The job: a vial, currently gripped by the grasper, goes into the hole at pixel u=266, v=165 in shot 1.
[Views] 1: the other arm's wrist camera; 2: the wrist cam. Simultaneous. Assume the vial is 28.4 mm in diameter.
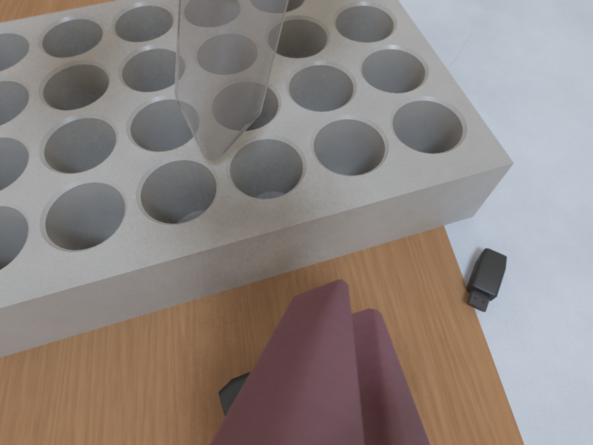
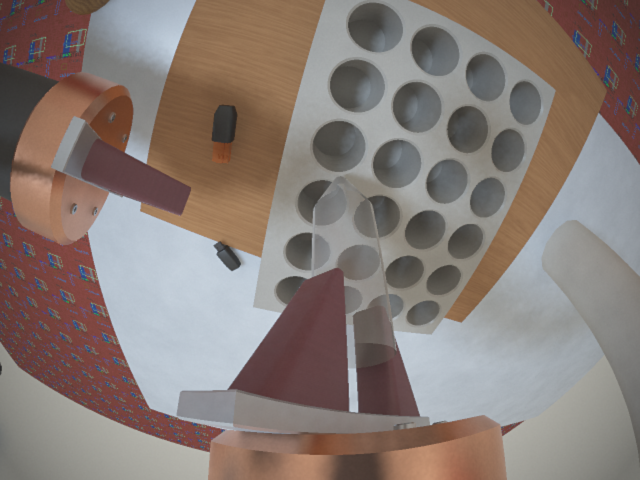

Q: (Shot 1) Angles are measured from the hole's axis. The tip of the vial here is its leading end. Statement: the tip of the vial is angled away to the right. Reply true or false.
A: false
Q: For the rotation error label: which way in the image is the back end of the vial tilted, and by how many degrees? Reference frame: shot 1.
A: Right, 17.6°
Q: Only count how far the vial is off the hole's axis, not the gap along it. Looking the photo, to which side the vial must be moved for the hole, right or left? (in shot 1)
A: Right
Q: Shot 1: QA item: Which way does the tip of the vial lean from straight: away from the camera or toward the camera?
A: The tip leans 5.1° toward the camera.
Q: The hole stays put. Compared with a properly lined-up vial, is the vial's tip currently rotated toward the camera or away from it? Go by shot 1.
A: The tip is rotated 5.1° toward the camera.
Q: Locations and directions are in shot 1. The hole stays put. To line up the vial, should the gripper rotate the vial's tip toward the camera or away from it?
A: Rotate the tip 5.1° away from the camera.
